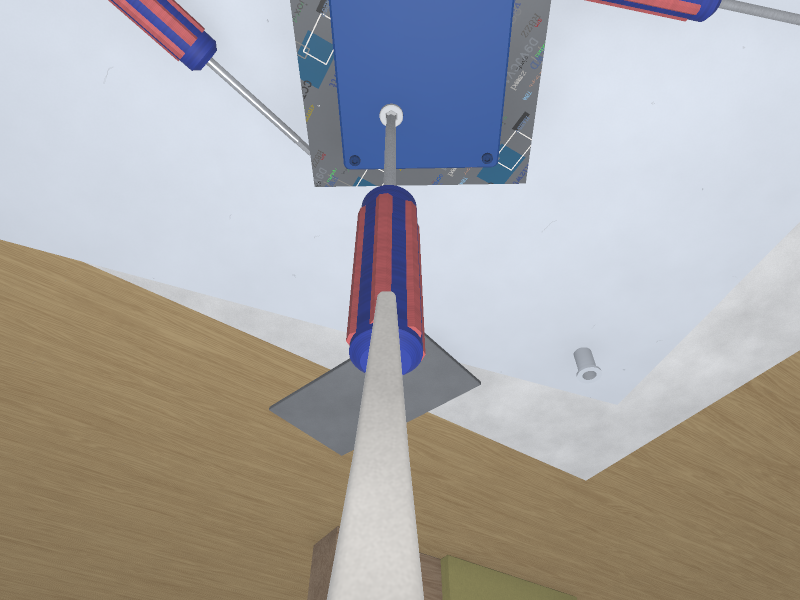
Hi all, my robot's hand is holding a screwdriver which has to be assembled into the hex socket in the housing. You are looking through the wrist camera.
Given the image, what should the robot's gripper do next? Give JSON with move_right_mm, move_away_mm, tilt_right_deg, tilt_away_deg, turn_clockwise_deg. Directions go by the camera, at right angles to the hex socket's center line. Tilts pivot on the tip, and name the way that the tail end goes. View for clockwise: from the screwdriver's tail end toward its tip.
{"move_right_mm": 0.1, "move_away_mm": 0.0, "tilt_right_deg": 0, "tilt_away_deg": 0, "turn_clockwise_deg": 0}
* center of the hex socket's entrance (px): (391, 116)
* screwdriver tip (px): (391, 118)
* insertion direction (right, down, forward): [0.00, -0.65, 0.76]
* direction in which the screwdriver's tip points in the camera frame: [0.00, -0.66, 0.75]
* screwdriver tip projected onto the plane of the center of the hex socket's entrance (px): (391, 116)
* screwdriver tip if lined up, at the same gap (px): (391, 118)
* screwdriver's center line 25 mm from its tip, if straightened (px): (390, 145)
